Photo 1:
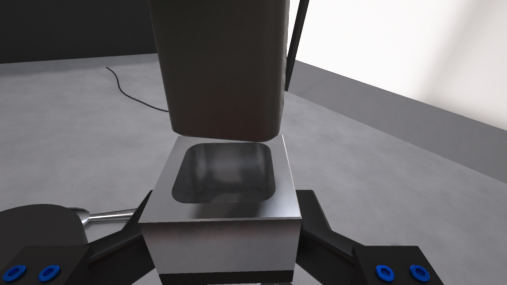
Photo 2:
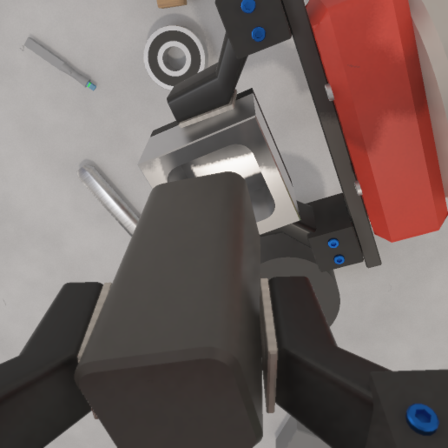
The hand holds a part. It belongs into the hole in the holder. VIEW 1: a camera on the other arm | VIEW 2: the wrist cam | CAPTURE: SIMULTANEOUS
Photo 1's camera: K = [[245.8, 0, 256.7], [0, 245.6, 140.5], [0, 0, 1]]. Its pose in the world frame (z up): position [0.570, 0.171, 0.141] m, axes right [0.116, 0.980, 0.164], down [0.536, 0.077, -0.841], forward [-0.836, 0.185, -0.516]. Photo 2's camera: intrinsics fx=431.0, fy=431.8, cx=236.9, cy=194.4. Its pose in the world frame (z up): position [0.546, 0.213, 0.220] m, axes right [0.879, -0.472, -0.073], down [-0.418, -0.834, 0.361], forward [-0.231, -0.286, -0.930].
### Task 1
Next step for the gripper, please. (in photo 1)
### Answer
Tilt the part's rear end 2 degrees closer to the camera, pivoting on its tip. Twist it 11 degrees counterclockwise, as seen from its rear end. Shift the part 3.0 mm left and 2.8 mm closer to the camera. Then push it straight in.
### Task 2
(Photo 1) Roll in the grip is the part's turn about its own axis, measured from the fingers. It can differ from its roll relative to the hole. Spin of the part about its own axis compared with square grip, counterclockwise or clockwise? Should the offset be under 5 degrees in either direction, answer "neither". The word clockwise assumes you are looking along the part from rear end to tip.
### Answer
Counterclockwise
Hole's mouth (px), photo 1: [226, 167]
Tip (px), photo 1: [233, 117]
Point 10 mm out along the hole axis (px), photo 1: [224, 140]
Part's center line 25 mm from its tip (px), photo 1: [228, 19]
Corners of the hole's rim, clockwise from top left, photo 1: [189, 143], [269, 142], [277, 201], [166, 204]
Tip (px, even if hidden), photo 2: [206, 217]
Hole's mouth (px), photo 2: [222, 194]
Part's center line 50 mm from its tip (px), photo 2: [179, 367]
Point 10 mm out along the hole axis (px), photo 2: [221, 210]
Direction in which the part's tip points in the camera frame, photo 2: [0.04, -0.50, 0.86]
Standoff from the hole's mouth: 15.5 mm
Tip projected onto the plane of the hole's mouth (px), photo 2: [209, 190]
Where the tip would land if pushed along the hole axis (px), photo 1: [235, 161]
